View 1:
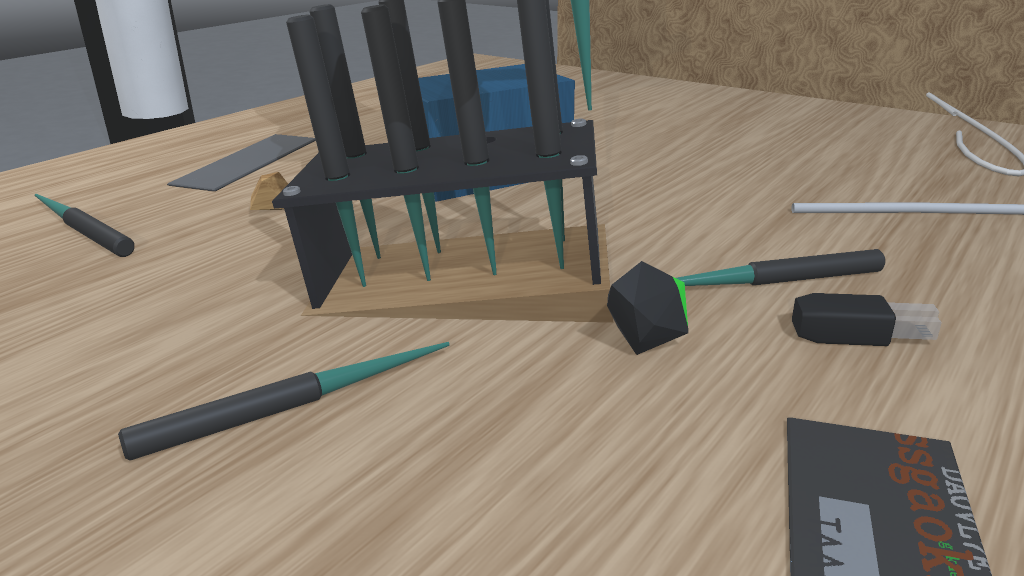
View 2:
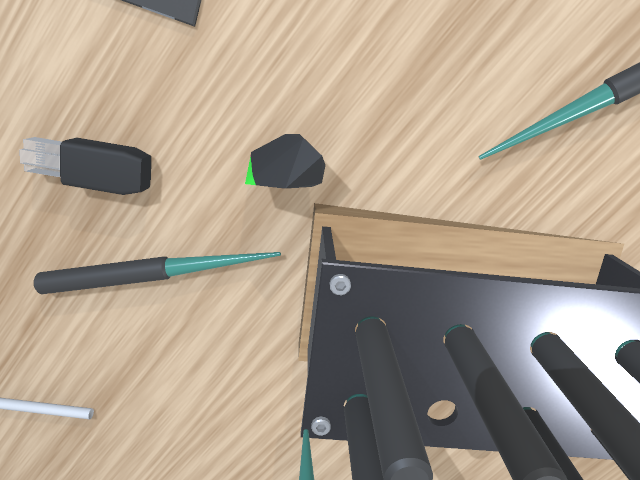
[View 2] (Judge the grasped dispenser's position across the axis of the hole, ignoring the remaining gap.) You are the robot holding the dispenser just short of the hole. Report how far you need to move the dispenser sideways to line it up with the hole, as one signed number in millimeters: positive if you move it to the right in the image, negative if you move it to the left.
+40.0 mm
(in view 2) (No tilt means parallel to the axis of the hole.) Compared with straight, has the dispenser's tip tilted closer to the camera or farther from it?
Farther from the camera.
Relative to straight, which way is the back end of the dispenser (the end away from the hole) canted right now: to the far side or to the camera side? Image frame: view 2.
Camera side
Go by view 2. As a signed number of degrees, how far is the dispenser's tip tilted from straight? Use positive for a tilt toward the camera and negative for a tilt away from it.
-2°
